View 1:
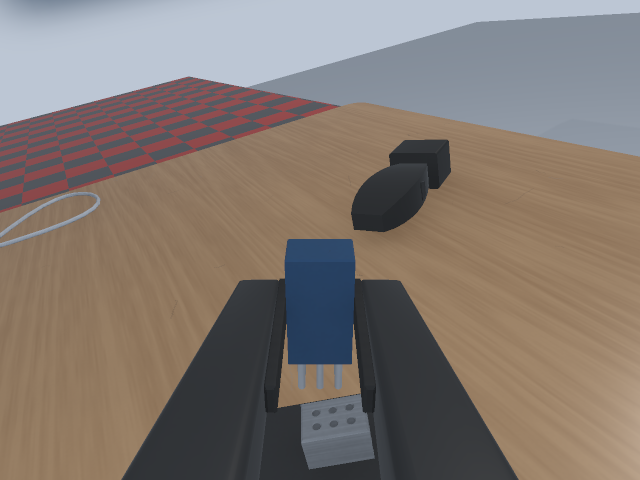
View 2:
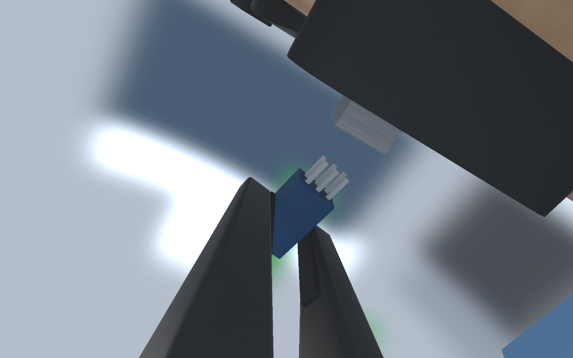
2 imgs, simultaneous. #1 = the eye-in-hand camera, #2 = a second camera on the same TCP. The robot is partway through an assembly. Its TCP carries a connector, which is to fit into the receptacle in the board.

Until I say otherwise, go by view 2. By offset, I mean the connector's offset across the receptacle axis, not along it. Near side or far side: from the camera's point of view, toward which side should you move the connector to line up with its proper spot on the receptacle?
Near side
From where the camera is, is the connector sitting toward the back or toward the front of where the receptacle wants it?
back
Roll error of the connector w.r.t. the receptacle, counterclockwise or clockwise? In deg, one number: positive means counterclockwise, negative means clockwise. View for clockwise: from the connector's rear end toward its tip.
-2
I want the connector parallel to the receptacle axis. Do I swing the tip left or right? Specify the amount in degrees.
Left, 11°
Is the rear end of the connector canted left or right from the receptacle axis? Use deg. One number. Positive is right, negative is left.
-11
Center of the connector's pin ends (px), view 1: (319, 380)
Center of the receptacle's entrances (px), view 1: (333, 416)
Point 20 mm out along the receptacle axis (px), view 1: (314, 339)
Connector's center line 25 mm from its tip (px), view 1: (319, 269)
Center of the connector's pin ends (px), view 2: (336, 167)
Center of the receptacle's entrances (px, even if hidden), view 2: (356, 134)
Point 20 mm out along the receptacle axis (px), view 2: (311, 199)
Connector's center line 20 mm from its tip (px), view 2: (284, 219)
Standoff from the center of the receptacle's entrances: 9.5 mm
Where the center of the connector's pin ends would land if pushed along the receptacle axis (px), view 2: (358, 135)
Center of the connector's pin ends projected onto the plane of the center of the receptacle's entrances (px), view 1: (328, 414)
